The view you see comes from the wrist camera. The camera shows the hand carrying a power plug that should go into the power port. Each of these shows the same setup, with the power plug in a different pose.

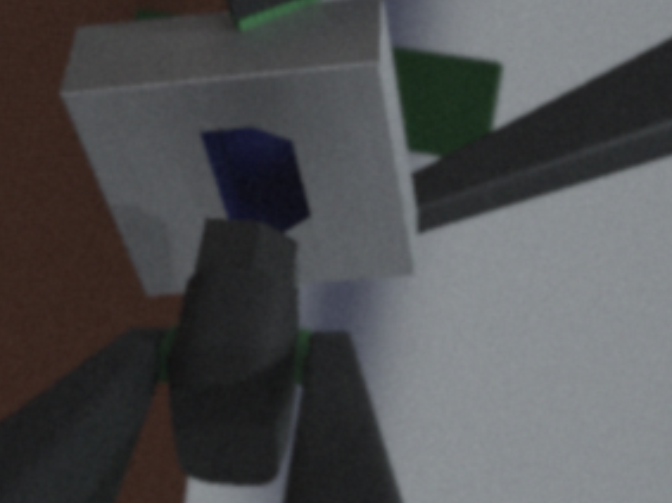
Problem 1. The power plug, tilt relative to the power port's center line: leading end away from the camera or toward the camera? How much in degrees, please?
0 degrees
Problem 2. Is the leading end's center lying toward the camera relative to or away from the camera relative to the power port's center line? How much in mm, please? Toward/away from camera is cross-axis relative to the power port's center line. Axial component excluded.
away, 4.5 mm
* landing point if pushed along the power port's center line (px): [262, 203]

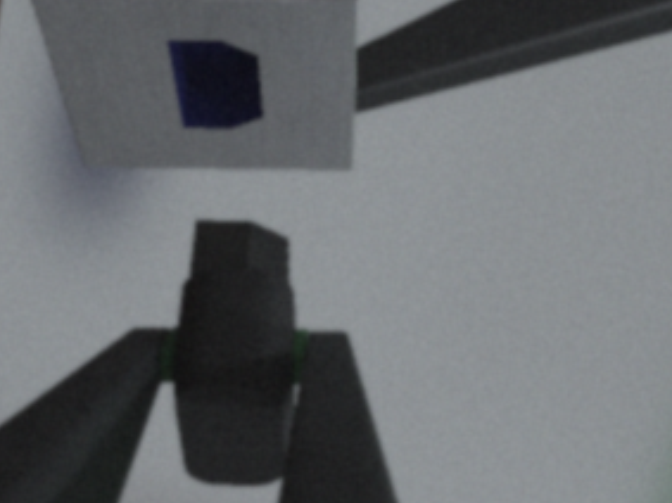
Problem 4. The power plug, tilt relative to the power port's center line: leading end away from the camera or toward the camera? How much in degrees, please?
away, 13 degrees
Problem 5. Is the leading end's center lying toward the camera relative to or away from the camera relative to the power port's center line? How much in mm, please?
away, 3.5 mm
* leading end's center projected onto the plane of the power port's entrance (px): [253, 102]

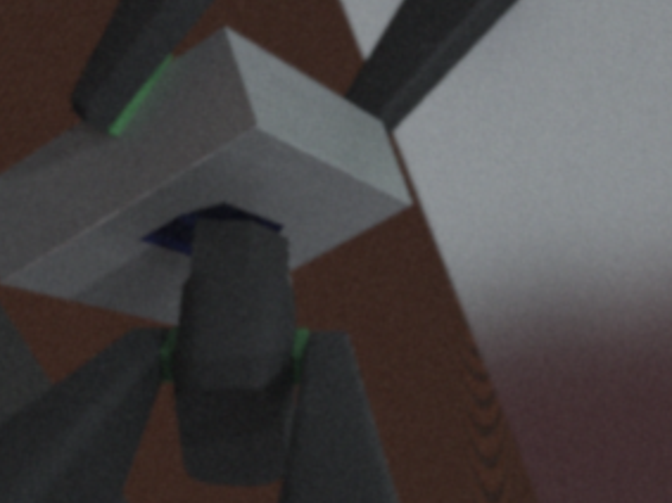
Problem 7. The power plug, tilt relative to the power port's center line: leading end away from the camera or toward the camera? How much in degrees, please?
away, 21 degrees
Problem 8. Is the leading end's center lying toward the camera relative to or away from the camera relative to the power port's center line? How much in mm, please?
away, 3.1 mm
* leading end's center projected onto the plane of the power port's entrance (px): [235, 239]

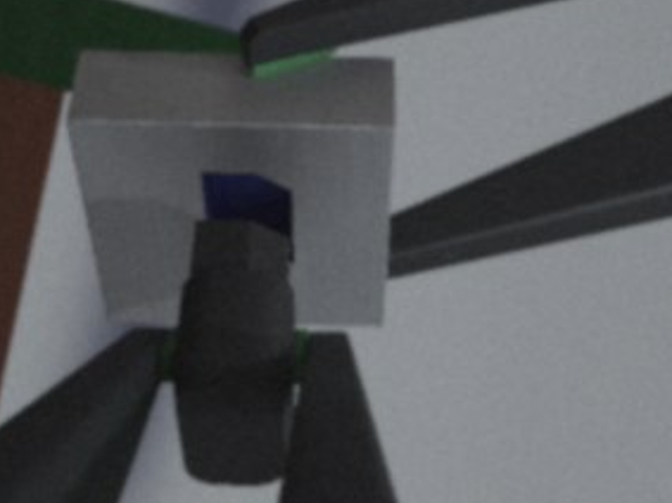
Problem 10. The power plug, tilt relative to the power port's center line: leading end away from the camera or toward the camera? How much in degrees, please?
0 degrees
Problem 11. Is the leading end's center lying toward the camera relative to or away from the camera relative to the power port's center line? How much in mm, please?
0.0 mm
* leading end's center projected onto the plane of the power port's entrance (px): [249, 227]

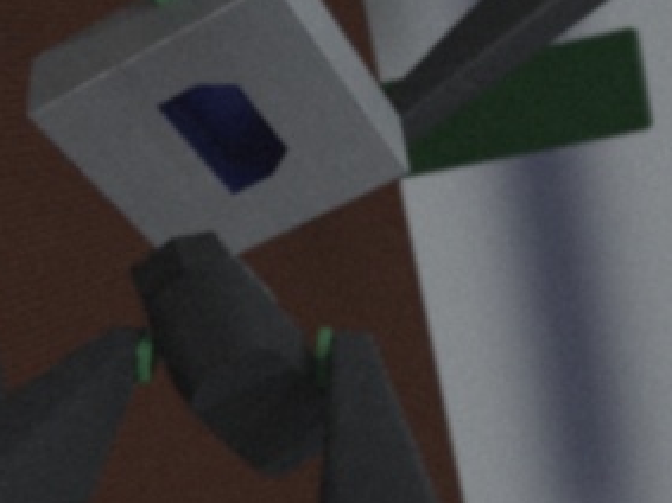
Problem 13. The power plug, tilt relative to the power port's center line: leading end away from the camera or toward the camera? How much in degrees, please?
away, 9 degrees
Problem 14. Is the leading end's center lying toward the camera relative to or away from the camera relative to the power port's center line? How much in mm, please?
away, 3.1 mm
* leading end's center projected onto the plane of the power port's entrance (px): [203, 149]

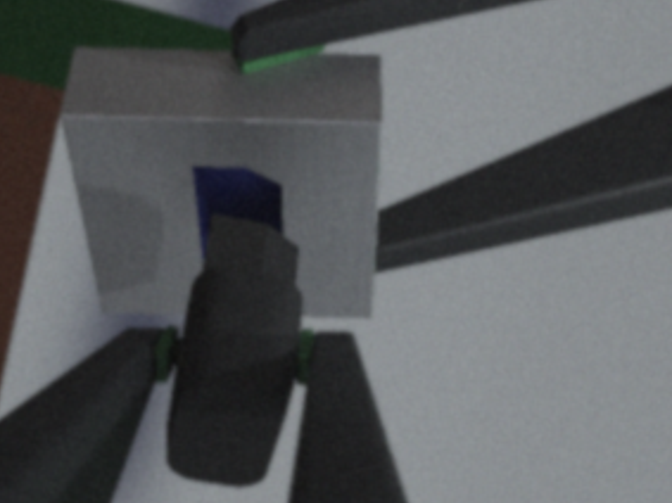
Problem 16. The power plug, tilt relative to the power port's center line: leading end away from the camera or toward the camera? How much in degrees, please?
0 degrees
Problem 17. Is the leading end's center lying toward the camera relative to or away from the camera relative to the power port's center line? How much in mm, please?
toward, 2.9 mm
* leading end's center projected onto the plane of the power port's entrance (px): [251, 208]

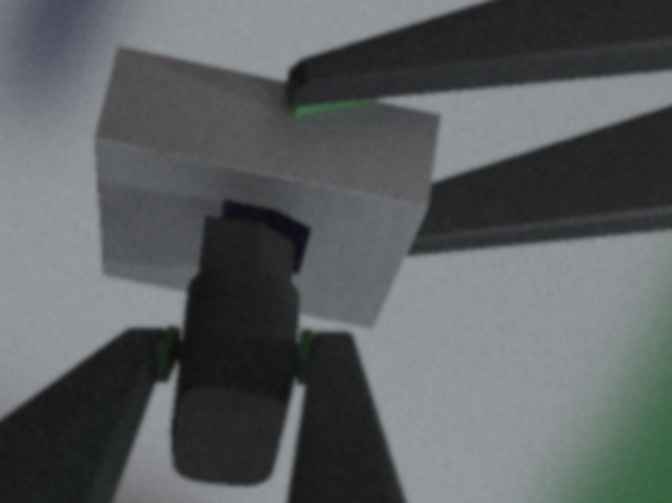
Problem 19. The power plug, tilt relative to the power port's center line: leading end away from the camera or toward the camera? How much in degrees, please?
away, 16 degrees
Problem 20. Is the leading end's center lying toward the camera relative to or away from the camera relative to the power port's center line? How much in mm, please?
toward, 1.2 mm
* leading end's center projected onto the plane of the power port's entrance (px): [249, 237]

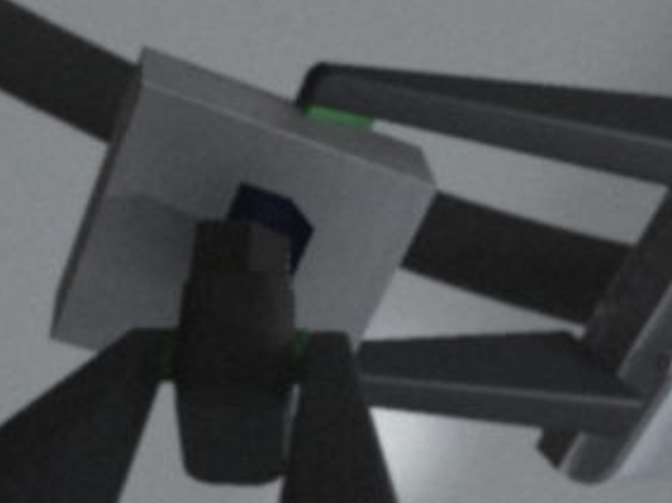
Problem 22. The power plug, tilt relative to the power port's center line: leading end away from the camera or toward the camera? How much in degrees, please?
toward, 20 degrees
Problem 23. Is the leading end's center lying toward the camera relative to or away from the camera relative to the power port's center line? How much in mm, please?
toward, 0.6 mm
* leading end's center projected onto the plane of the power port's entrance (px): [244, 257]
